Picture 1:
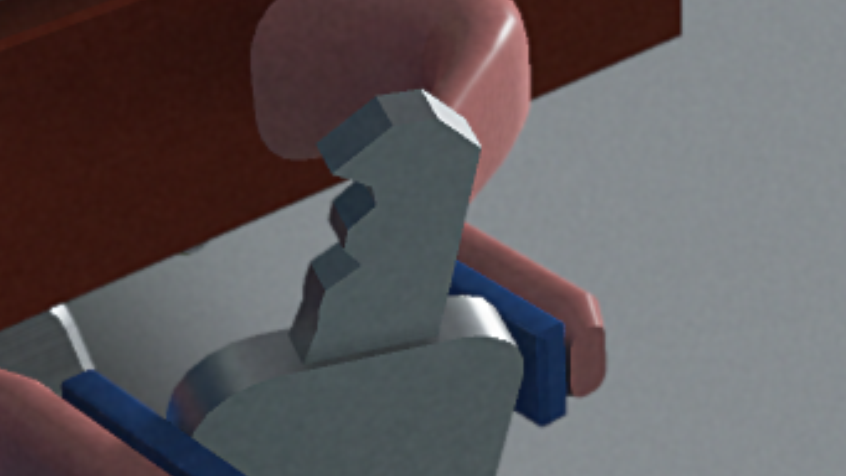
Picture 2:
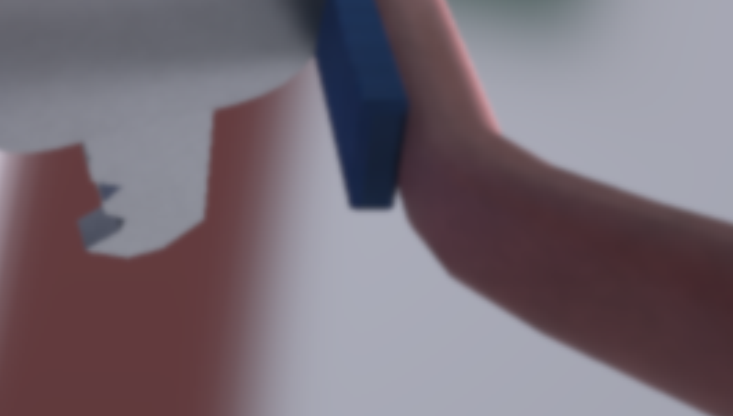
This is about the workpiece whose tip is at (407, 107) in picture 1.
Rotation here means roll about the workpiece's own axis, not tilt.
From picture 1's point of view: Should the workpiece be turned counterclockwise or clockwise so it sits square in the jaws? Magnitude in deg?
counterclockwise, 16 degrees
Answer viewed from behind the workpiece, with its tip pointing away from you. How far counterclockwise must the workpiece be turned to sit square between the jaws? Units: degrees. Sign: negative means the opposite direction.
-16
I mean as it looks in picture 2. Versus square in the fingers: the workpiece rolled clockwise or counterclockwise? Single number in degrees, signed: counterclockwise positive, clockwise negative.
16
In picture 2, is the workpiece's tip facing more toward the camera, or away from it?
away
